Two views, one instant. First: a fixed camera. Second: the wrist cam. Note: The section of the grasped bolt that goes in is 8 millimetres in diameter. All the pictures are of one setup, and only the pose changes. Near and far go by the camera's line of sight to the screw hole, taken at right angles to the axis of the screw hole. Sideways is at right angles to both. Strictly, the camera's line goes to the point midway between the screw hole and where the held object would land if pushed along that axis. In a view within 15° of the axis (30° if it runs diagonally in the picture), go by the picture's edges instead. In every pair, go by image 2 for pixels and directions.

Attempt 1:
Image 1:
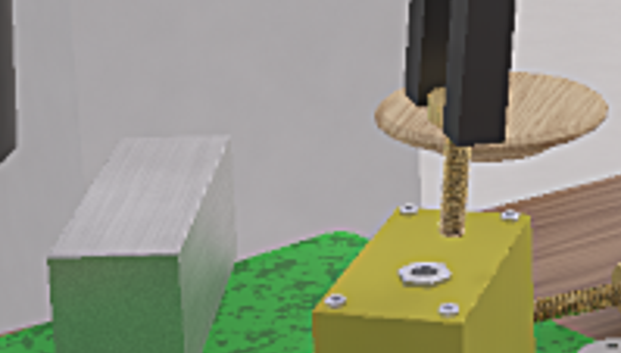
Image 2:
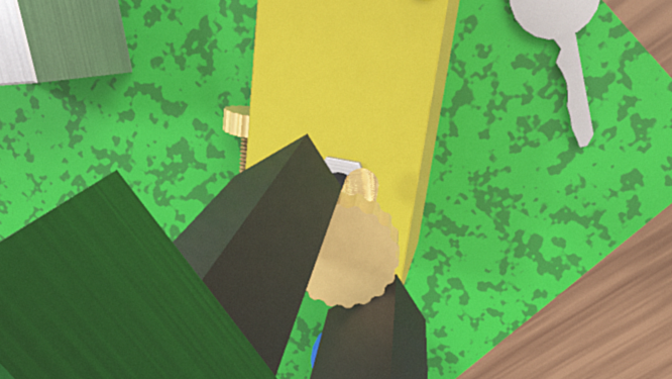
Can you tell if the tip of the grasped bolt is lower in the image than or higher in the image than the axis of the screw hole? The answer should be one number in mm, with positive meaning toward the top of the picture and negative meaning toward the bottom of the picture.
+3.9

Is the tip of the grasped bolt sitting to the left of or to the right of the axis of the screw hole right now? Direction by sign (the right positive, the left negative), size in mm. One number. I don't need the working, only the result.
+8.1
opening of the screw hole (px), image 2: x=338, y=188

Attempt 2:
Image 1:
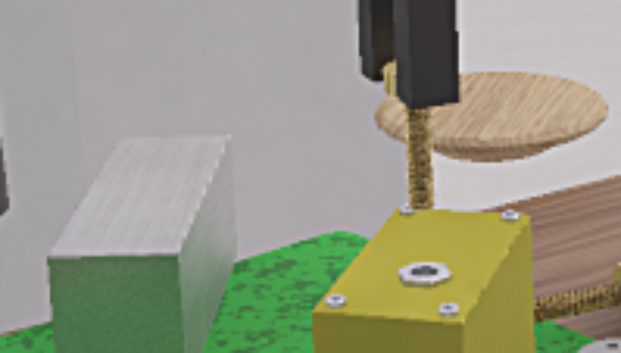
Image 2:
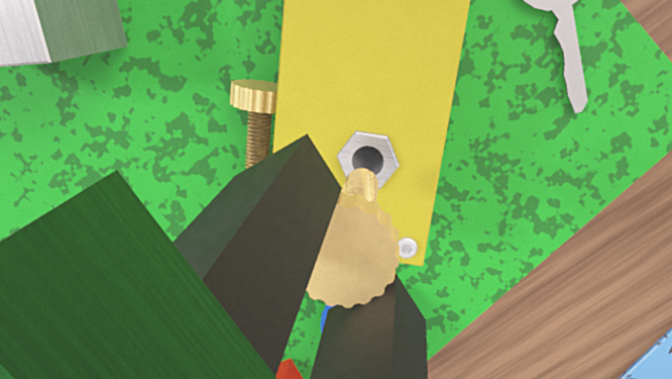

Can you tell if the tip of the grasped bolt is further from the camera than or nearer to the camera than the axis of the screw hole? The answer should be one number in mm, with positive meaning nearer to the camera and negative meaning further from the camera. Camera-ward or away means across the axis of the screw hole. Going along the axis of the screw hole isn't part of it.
0.0

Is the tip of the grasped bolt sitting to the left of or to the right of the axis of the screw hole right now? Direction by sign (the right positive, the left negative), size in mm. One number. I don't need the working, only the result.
0.0
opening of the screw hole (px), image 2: x=367, y=161

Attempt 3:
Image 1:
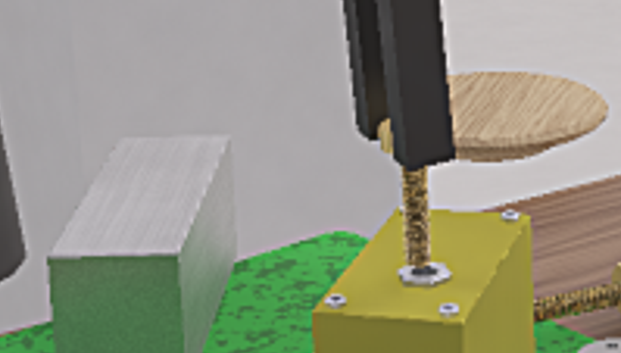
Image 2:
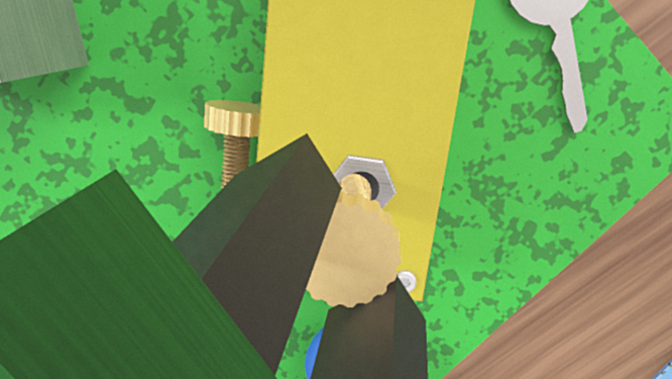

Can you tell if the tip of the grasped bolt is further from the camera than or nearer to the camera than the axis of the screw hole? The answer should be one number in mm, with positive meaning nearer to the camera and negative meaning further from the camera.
+0.1

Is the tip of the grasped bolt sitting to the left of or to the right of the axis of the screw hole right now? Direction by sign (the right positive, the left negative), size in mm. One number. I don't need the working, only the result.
-1.8
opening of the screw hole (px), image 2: x=361, y=188

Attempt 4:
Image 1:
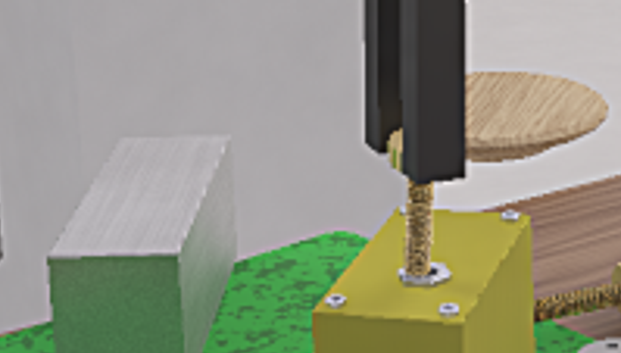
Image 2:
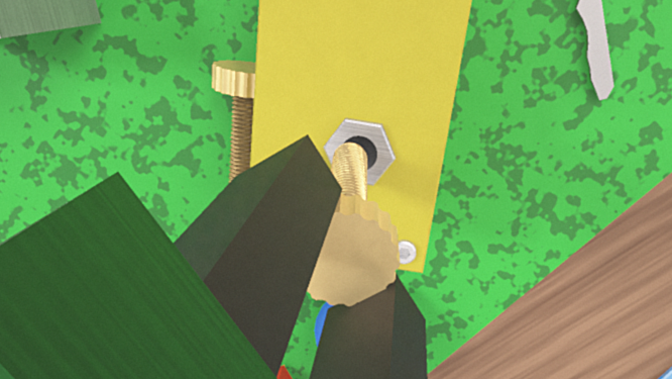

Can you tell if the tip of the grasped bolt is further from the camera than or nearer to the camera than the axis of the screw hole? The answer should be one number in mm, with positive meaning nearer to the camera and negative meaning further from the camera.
-1.6

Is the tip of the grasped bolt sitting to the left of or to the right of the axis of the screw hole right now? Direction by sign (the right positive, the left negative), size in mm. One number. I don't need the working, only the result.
-1.5
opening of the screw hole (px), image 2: x=359, y=153

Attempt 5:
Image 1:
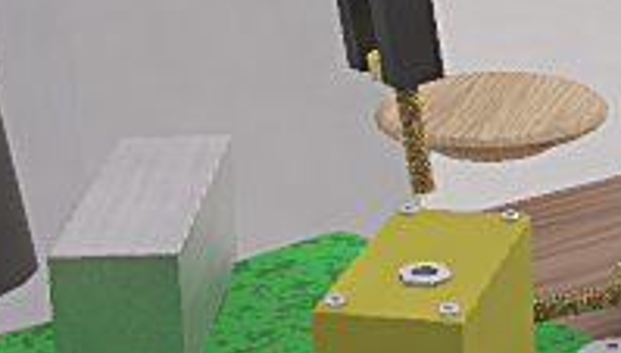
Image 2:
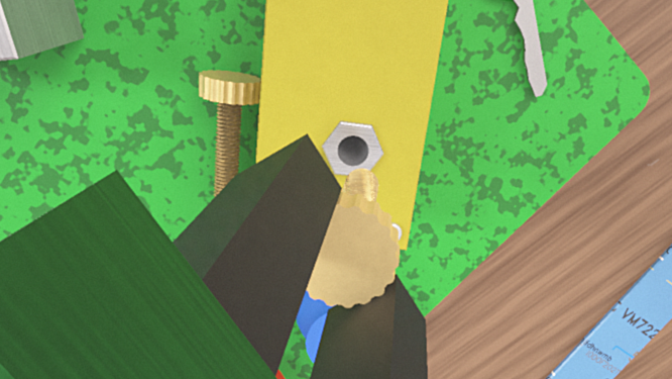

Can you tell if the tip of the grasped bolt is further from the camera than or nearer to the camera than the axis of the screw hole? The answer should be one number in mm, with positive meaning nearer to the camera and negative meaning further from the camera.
-1.0

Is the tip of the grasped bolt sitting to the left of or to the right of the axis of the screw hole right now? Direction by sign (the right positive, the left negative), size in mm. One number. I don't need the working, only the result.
+0.8
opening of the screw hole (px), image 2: x=353, y=150
